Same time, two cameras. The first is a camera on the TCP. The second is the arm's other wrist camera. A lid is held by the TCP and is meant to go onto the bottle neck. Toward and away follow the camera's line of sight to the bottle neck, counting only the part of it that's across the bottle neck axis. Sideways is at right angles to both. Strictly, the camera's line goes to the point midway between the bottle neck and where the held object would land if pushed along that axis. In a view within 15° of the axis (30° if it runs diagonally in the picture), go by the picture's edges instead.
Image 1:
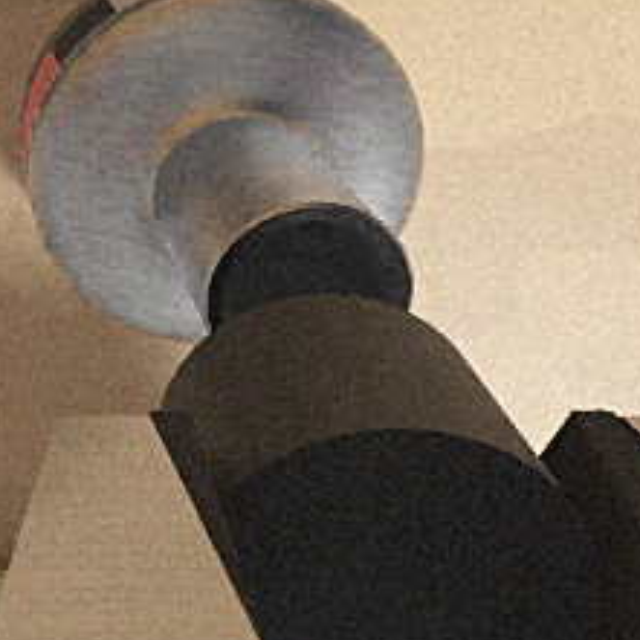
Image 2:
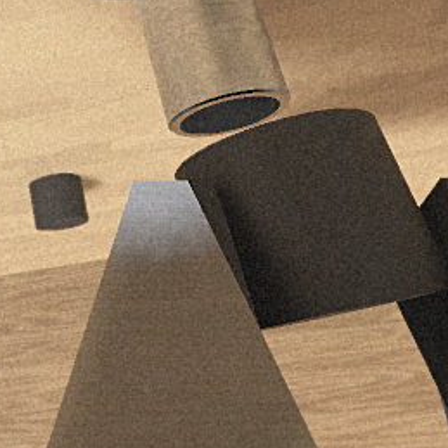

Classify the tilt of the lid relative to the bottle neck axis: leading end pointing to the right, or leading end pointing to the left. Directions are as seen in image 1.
Right

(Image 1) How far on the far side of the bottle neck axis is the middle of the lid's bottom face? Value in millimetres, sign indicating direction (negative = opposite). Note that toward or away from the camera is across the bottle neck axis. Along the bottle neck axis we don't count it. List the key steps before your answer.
Image 1: leading end at (315, 431), bottle neck at (307, 298)
Image 2: leading end at (269, 147), bottle neck at (228, 116)
Let g be the gap along the axis, d the offset away from image 1's camera, and s the offset to the right in image 1
s ≈ -3.6 mm
In image 1 it looks 6.7 mm out along the axis: 0.48 g + 0.87 d + 0.04 s = 6.7
In image 2 it looks 3.6 mm out along the axis: 0.95 g - 0.3 d + 0.06 s = 3.6
Solving: g = 5.5 mm, d = 4.8 mm
Answer: 4.8
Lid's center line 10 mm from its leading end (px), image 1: (359, 534)
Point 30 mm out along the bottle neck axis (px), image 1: (543, 638)
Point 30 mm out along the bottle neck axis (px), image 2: (330, 447)
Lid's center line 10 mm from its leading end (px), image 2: (313, 257)
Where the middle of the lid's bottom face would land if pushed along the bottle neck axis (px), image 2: (251, 92)
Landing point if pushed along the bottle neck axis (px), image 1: (289, 385)

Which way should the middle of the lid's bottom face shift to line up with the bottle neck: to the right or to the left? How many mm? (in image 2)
Left, 2.7 mm

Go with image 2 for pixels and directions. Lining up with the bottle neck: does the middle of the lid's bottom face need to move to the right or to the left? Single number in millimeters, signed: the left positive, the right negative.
2.7
